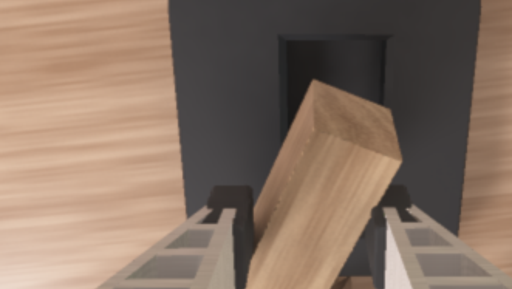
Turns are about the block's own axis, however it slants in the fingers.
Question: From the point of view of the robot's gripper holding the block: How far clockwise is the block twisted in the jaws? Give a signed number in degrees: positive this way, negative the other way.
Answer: +23
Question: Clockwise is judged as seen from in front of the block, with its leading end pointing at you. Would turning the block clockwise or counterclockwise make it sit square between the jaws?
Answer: clockwise
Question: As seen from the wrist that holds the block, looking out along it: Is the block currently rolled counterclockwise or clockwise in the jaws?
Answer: clockwise
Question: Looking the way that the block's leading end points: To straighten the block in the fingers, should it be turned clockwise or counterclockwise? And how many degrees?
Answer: counterclockwise, 23°
